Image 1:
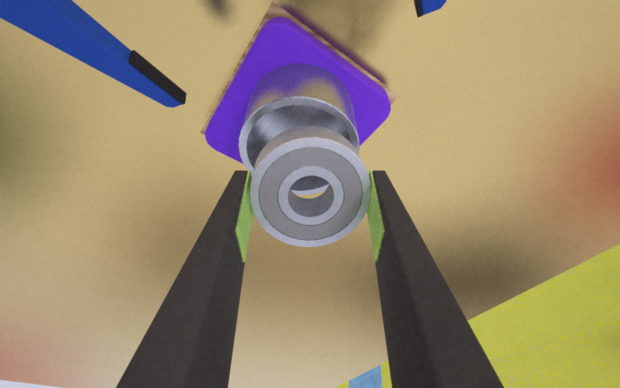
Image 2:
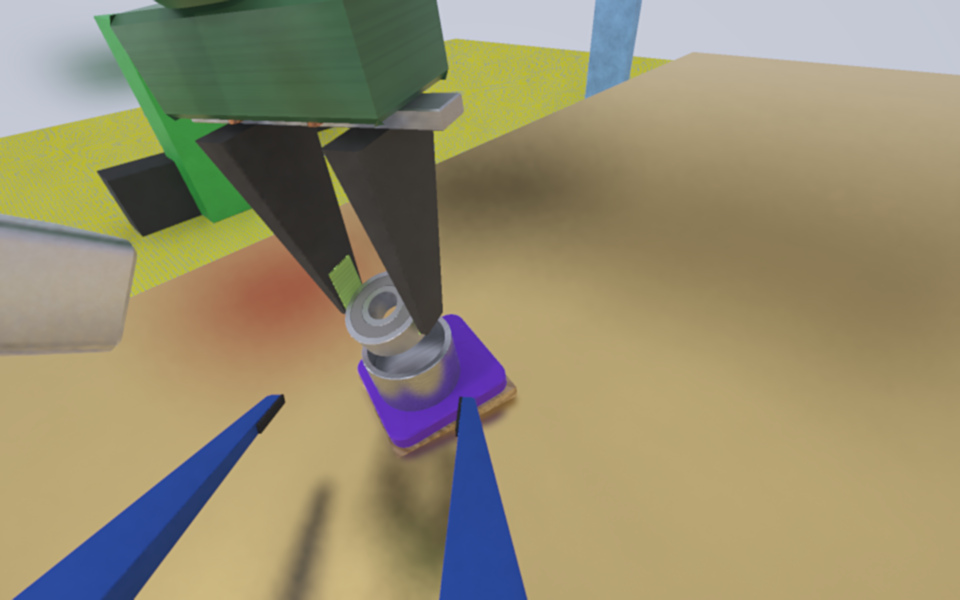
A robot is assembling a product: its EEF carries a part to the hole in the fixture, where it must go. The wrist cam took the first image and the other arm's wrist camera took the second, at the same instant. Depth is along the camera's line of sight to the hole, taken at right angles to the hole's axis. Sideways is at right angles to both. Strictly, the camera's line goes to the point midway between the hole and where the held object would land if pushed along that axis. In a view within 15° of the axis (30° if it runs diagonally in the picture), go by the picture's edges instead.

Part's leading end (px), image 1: (308, 180)
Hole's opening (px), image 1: (299, 152)
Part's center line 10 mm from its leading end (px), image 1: (310, 192)
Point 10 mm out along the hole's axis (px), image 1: (298, 169)
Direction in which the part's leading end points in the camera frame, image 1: [-0.06, -0.45, 0.89]
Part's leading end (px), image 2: (396, 318)
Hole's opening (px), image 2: (406, 341)
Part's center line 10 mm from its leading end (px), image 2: (386, 309)
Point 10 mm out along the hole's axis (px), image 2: (400, 328)
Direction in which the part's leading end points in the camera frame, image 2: [0.31, 0.50, 0.81]
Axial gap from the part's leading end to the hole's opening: 12.8 mm
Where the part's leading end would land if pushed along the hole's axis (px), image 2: (402, 335)
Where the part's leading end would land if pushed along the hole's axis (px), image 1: (308, 158)
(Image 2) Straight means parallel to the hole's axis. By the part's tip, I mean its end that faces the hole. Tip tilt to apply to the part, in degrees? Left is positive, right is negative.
+15°
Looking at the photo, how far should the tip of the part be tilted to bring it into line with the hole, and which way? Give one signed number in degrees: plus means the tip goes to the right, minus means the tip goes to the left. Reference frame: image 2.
-15°
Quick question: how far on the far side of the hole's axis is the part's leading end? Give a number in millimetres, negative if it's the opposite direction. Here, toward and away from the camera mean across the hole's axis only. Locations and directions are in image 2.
4.7
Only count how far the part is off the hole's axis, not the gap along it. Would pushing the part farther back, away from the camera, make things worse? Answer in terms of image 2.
Yes
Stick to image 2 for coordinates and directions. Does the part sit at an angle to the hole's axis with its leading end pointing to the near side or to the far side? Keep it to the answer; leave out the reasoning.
Far side
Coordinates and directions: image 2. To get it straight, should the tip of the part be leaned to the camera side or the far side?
Lean it 9° to the camera side.
